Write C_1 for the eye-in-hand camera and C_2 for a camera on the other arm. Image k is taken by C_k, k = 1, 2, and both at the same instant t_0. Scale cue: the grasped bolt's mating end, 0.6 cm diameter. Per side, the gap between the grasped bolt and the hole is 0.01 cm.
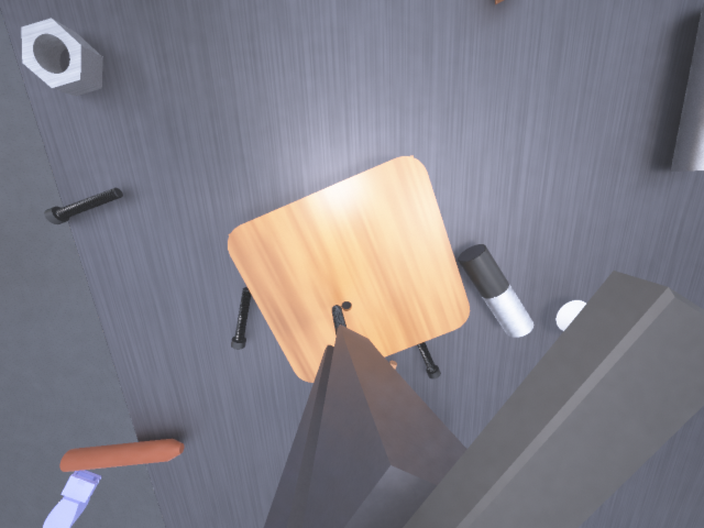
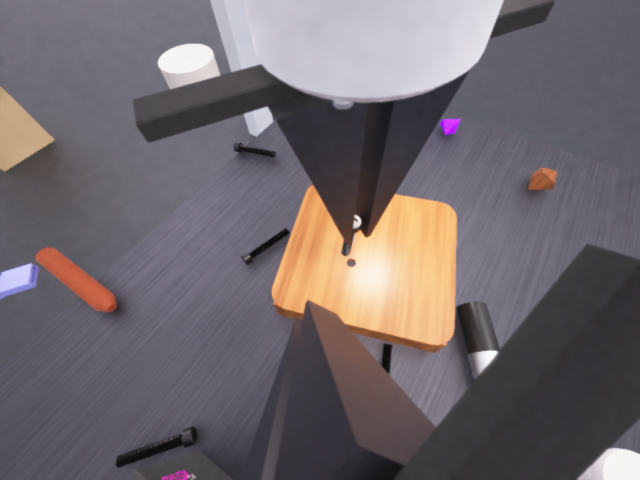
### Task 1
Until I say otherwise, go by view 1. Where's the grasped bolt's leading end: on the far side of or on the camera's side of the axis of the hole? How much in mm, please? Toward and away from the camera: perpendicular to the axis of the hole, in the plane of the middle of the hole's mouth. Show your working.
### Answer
View 1: leading end at (336, 309), hole at (346, 306)
View 2: leading end at (345, 252), hole at (351, 262)
Let g be the gap along the axis, d the offset away from view 1's camera, and s the offset to the right in view 1
s ≈ -5.8 mm
In view 1 it looks 1.2 mm out along the axis: 0.4 g + 0.91 d + 0.04 s = 1.2
In view 2 it looks 6.3 mm out along the axis: 0.45 g - 0.81 d - 0.39 s = 6.3
Solving: g = 6.6 mm, d = -1.3 mm
Answer: 1.3 mm to the camera's side

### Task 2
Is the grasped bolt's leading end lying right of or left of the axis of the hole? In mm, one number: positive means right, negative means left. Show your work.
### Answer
Leading end at (336, 309), hole at (346, 306)
Gap along the axis ≈ 6.8 mm
Pushed straight in, it lands at (336, 304)
Its miss has a component of 10.0 px left
Scale that way ≈ 1.74 px/mm
Offset = 10.0 / 1.74 = 5.7 mm
Answer: -5.7

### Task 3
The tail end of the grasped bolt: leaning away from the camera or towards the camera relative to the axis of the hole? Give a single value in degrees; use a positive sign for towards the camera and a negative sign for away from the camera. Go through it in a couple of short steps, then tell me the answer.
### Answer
If it were straight, the grasped bolt would be seen about 24° from end-on
It's seen about 27° from end-on
Its tail end leans 27 - 24 = 3° away from the camera, so its leading end points towards the camera
Answer: -3
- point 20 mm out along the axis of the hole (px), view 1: (347, 322)
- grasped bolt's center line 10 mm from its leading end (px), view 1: (338, 318)
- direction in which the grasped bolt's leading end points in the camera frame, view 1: [-0.15, -0.31, 0.94]
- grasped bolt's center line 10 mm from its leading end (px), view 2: (347, 246)
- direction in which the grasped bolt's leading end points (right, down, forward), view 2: [-0.02, 0.43, 0.90]
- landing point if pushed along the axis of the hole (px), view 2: (345, 257)
